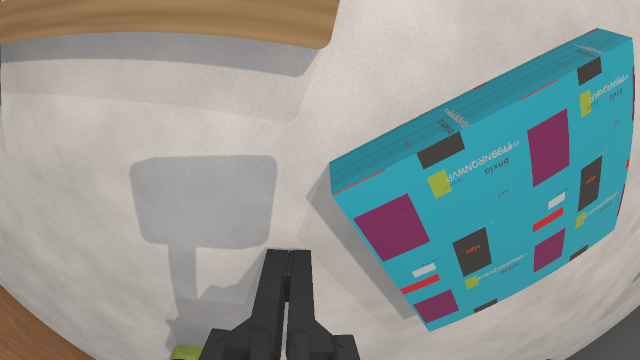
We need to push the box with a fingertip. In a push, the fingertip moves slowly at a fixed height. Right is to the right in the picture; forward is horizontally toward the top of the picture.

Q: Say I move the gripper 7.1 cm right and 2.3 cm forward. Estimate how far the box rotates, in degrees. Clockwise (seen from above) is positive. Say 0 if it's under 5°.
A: 0

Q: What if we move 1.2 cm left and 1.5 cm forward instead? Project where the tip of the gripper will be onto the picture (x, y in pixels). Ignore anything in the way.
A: (262, 243)

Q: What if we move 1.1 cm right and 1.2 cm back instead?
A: (312, 280)

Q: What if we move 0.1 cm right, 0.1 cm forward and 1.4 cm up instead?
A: (289, 287)

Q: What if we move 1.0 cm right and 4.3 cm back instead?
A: (311, 310)

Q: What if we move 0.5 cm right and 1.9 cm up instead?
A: (299, 297)
